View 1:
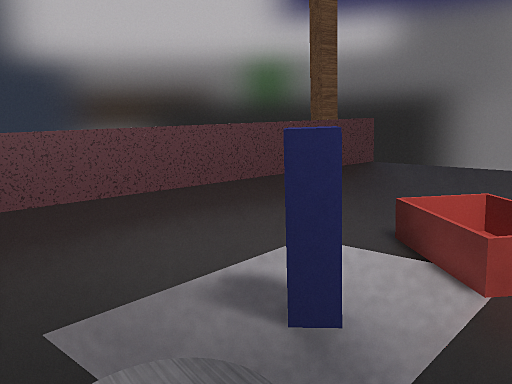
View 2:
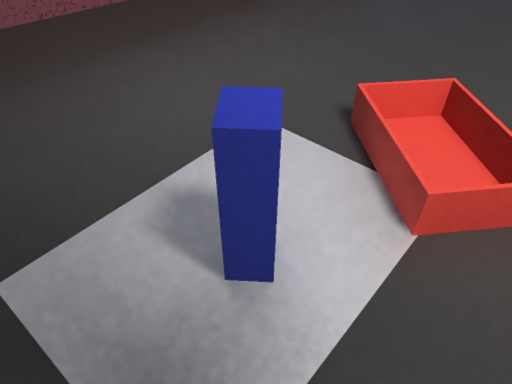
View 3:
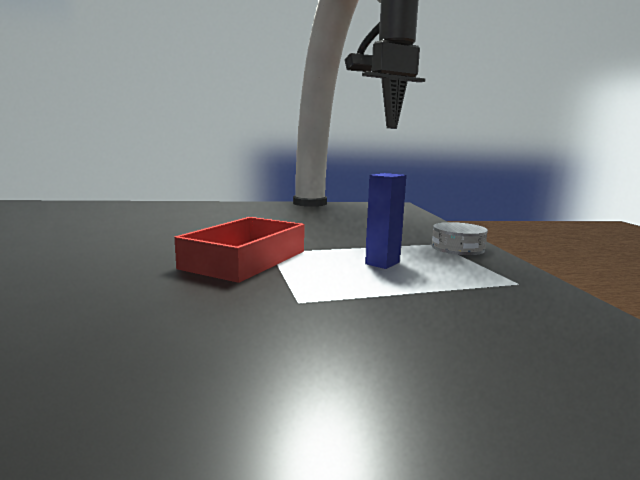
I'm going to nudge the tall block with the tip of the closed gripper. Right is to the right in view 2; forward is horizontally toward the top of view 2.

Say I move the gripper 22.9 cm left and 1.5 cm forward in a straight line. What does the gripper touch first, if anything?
Nothing
